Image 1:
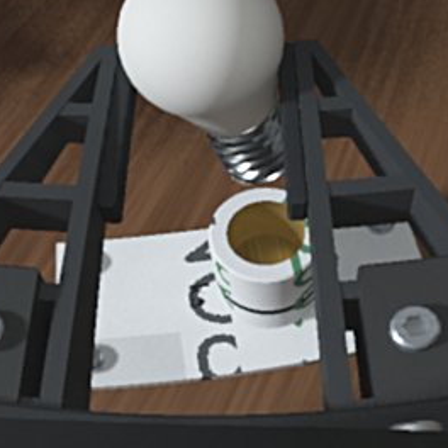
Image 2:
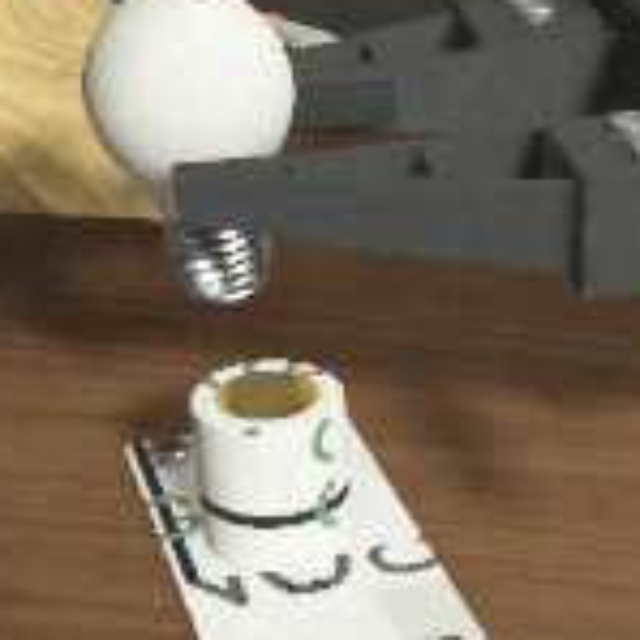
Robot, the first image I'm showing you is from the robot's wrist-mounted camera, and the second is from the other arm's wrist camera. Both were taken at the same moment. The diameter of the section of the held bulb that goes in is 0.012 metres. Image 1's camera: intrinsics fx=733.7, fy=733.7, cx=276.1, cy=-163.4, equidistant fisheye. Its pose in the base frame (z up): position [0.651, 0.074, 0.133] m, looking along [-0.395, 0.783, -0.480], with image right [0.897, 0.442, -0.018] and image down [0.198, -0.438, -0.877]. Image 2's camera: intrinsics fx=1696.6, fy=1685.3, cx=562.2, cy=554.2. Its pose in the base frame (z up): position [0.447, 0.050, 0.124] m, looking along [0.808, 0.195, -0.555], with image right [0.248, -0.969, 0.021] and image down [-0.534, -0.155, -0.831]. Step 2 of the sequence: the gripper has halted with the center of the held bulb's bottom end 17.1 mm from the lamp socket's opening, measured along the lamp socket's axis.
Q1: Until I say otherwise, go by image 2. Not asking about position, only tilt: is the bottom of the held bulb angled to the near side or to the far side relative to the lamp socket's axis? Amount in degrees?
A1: 17° to the far side

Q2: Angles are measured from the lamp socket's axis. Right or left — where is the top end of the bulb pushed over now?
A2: It is pushed over to the left.

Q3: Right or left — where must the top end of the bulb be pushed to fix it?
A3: It must be pushed to the right.

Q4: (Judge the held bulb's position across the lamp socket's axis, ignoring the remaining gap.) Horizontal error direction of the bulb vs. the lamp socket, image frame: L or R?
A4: L
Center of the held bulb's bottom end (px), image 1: (262, 156)
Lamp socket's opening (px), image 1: (265, 232)
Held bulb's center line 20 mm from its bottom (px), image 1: (215, 66)
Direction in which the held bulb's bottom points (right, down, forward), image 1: [0.31, 0.87, 0.39]
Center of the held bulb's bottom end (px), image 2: (224, 270)
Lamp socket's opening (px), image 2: (267, 394)
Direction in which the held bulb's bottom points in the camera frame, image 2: [-0.01, 0.63, 0.78]
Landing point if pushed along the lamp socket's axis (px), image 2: (237, 397)
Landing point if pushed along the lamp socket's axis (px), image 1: (265, 214)
